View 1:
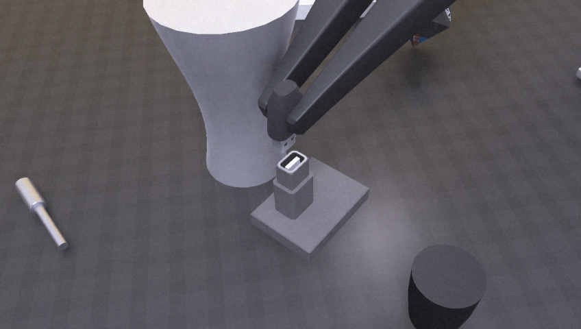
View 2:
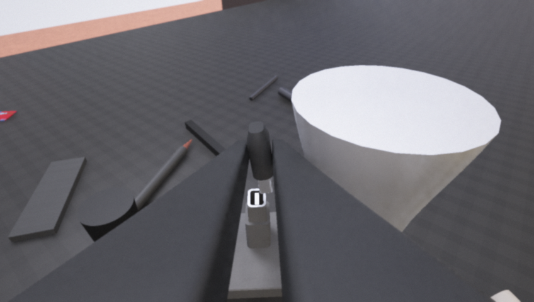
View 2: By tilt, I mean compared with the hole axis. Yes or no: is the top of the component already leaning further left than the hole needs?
yes
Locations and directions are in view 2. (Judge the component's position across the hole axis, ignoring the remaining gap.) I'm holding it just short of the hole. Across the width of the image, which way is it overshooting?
To the right.
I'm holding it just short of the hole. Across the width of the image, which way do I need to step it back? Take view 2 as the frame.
To the left.
